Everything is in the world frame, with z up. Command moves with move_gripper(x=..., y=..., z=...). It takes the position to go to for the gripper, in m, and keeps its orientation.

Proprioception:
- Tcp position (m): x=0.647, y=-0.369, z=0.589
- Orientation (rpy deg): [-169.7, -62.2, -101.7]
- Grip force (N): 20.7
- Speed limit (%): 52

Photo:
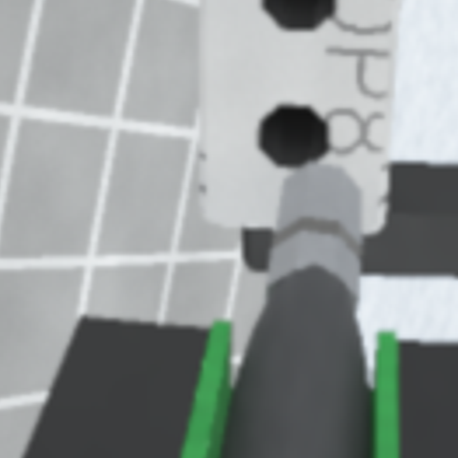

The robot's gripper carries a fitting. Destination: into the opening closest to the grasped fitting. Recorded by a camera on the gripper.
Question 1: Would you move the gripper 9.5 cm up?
move_gripper(x=0.647, y=-0.369, z=0.684)
